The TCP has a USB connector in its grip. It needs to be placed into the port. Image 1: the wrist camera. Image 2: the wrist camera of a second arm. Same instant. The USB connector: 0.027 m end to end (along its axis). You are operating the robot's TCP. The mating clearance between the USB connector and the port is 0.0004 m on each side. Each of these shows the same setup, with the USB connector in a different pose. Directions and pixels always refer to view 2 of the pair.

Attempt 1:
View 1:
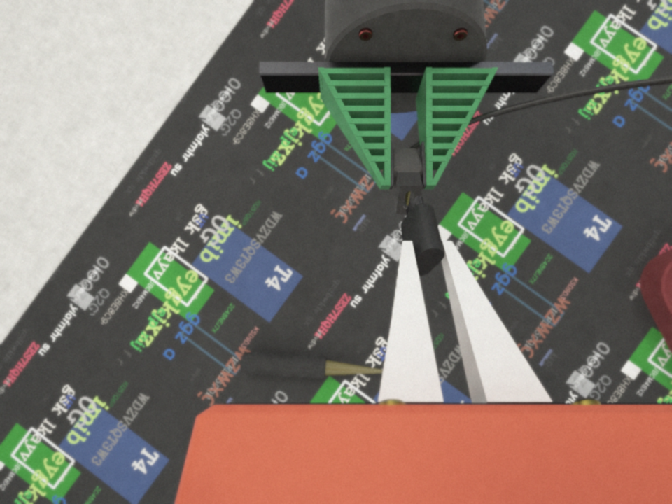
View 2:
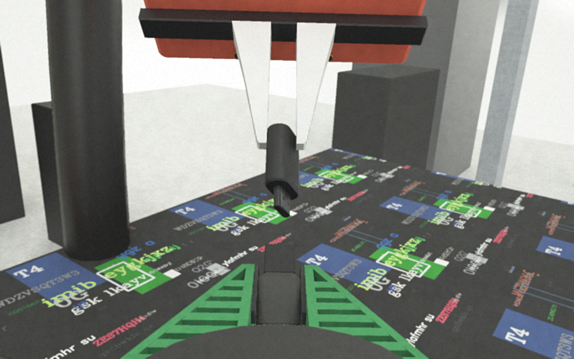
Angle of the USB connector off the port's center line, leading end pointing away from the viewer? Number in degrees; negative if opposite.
0

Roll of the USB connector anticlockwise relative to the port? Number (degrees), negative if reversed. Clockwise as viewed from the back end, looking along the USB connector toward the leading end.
-24

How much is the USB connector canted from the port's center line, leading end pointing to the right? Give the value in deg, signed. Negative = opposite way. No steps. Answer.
0

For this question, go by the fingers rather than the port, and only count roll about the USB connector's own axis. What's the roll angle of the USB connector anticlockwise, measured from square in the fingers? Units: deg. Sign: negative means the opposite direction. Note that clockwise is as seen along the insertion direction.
-24
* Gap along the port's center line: 10.0 mm

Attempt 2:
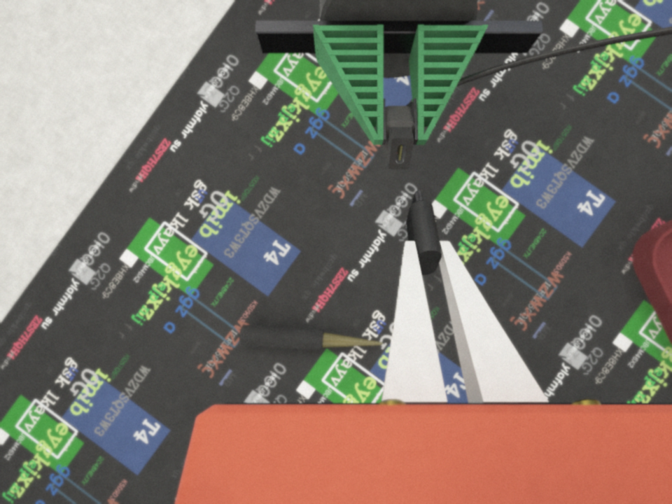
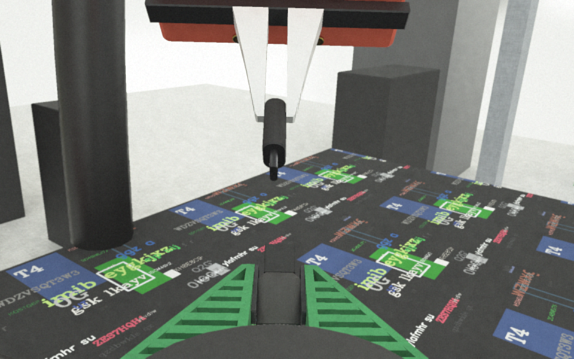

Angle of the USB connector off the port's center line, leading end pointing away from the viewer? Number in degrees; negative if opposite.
-5

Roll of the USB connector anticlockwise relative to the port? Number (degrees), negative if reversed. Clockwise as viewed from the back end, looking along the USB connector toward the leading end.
-1

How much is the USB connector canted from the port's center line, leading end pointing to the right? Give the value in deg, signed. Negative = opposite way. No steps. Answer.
0

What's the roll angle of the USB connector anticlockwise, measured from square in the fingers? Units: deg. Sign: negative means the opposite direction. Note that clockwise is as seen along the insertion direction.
-1
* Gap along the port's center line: 26.7 mm
